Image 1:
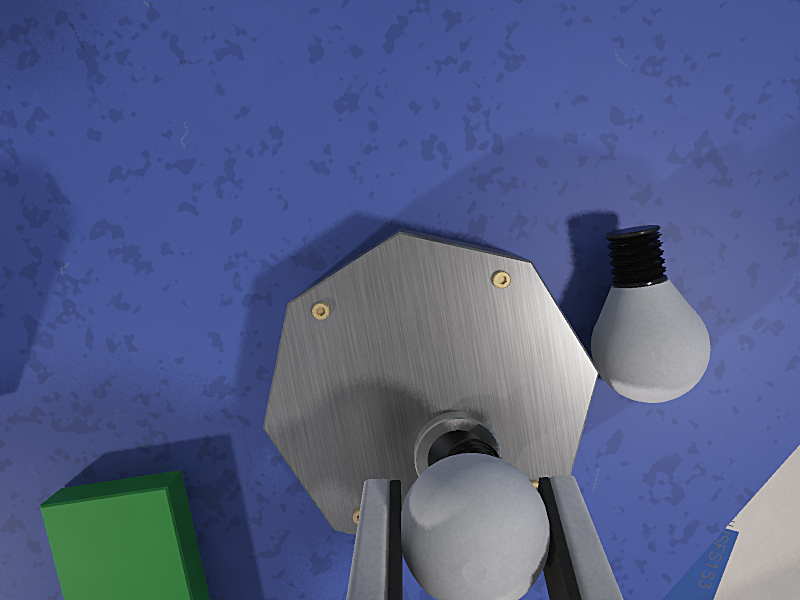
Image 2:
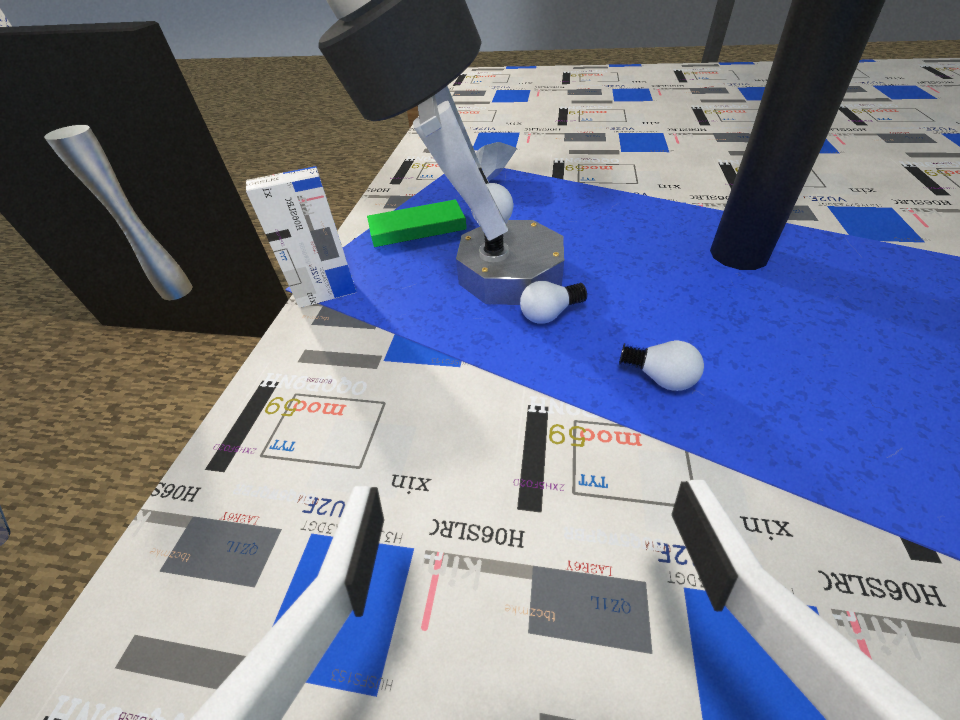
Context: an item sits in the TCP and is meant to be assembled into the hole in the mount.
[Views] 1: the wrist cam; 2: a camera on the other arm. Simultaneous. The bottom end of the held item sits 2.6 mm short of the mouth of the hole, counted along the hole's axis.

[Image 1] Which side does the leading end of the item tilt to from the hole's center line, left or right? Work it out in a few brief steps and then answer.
Leading end at (472, 463)
30 mm back along its center line: (473, 525)
If it were straight, that would be at (488, 524)
The difference has a component of 14.8 px left
At about 5.04 px/mm, that's 14.8 / 5.04 = 2.9 mm
Its tail end leans asin(2.9 / 30) = 6° that way, so its leading end points right
So: Right
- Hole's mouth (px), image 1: (458, 459)
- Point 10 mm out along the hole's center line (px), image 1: (462, 476)
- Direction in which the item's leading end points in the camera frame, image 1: [0.11, -0.16, 0.98]
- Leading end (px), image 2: (494, 247)
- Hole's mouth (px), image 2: (493, 248)
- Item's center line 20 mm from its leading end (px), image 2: (492, 221)
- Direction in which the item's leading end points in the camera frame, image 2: [0.08, 0.75, 0.66]
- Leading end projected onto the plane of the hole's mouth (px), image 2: (494, 250)
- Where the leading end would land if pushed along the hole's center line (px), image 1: (471, 459)
